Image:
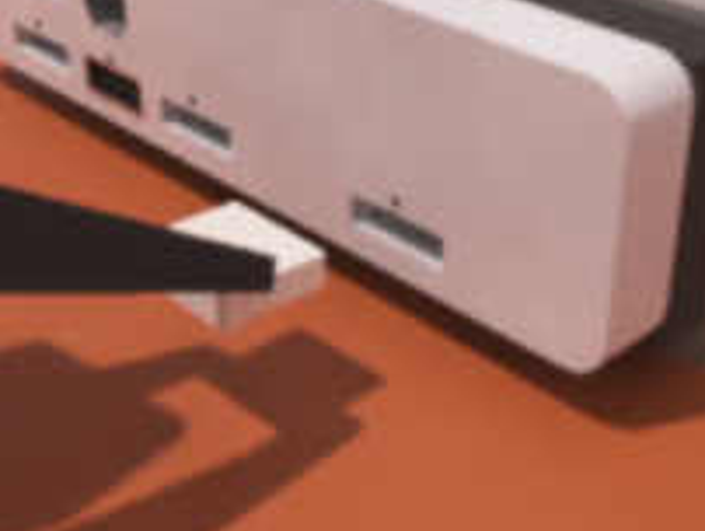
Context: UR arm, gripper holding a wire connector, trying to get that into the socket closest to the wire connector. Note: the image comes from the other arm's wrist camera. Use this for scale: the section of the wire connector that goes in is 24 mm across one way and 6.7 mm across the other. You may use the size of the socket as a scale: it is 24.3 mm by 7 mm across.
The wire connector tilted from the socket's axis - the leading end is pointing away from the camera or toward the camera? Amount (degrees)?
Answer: Away, 2°
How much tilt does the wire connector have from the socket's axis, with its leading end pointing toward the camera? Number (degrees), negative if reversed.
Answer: -2
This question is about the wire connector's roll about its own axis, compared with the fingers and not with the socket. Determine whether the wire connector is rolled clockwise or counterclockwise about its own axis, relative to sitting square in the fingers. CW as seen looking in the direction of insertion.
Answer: Clockwise
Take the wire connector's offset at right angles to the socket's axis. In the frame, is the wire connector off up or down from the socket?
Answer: up
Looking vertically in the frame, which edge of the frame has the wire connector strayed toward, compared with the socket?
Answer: The top edge
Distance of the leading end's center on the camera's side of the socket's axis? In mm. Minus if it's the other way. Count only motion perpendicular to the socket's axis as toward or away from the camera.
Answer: -0.2
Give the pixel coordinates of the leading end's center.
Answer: (279, 243)
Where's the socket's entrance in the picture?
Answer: (395, 231)
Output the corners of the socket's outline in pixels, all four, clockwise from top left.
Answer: (350, 192), (443, 239), (442, 272), (351, 224)
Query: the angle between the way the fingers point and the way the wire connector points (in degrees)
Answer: 25°
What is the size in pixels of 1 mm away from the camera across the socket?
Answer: 3.3
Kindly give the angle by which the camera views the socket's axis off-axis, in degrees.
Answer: 53°
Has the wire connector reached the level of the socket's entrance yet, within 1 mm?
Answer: No
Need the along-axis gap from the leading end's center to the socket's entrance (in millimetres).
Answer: 23.8 mm
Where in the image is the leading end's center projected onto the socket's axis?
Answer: (296, 278)
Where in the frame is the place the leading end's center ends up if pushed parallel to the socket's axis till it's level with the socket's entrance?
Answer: (379, 198)
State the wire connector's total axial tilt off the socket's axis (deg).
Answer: 3°
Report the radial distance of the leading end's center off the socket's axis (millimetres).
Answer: 6.8 mm
